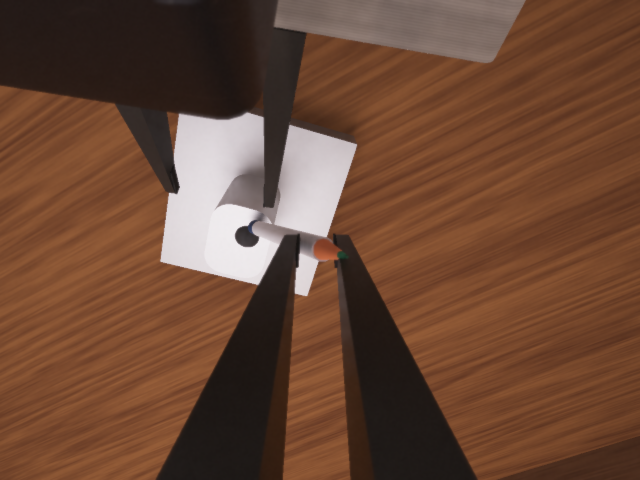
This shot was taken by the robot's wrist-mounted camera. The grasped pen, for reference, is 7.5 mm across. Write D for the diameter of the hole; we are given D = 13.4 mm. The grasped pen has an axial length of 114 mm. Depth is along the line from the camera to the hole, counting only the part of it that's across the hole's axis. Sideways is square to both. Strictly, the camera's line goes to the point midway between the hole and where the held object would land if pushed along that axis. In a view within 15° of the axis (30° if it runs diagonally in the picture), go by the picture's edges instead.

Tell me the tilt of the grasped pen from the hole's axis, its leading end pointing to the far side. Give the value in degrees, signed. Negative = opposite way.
27
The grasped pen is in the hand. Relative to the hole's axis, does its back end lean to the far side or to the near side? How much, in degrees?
27 degrees to the near side
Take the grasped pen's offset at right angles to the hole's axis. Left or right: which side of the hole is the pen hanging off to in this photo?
right
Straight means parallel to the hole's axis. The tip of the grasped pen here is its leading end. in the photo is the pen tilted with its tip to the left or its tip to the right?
left
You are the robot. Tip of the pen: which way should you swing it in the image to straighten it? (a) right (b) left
a
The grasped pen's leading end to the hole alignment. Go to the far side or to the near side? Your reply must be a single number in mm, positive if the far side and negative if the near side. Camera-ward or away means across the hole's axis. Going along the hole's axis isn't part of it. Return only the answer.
8.3
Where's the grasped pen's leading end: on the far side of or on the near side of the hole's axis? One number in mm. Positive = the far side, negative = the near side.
-8.3
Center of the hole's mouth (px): (247, 236)
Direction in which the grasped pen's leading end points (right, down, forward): [-0.36, -0.09, 0.93]
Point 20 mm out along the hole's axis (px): (240, 254)
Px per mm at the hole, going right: 1.9
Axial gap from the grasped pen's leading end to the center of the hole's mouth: 2.4 mm
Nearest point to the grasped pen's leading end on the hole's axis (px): (246, 238)
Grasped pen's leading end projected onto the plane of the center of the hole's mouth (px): (255, 225)
